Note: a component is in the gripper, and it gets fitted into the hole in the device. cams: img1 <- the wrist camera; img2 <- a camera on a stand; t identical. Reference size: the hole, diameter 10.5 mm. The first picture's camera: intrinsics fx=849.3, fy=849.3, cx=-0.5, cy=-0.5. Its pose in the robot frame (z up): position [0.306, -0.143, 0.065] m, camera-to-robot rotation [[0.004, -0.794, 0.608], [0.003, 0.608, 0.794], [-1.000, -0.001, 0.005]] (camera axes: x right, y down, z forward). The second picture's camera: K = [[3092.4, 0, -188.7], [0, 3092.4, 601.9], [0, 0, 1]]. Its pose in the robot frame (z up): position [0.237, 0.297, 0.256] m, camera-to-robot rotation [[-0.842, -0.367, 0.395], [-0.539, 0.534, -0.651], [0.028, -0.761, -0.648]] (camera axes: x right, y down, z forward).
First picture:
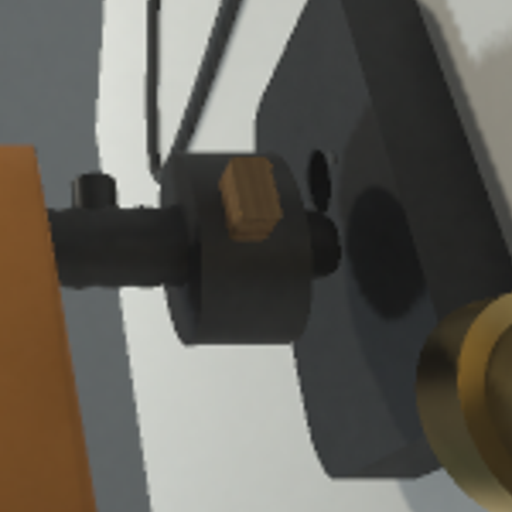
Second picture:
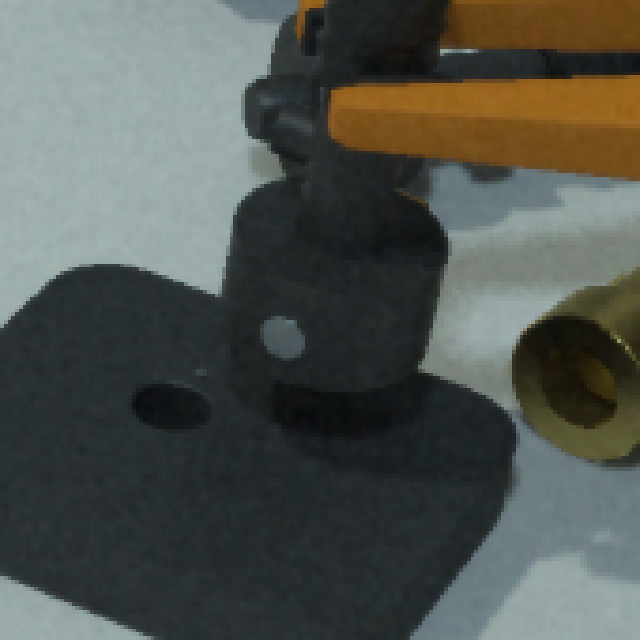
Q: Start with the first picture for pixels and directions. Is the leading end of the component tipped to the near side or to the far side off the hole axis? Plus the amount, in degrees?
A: far side, 1°
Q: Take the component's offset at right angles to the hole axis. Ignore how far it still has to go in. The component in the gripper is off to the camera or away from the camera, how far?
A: To the camera, 15.4 mm.
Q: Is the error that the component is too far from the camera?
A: No
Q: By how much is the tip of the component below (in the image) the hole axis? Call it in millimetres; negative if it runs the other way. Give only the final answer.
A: +9.6
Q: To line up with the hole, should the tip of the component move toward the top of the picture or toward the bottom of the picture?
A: up
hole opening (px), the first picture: (318, 181)
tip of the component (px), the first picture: (329, 243)
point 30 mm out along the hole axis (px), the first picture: (140, 181)
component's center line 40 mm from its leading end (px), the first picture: (62, 247)
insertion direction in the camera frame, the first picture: [1.00, 0.00, -0.01]
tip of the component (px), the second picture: (312, 377)
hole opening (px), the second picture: (172, 405)
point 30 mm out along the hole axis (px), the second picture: (196, 215)
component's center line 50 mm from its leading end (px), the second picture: (379, 44)
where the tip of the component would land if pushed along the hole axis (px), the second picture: (307, 406)
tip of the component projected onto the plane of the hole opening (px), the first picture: (360, 243)
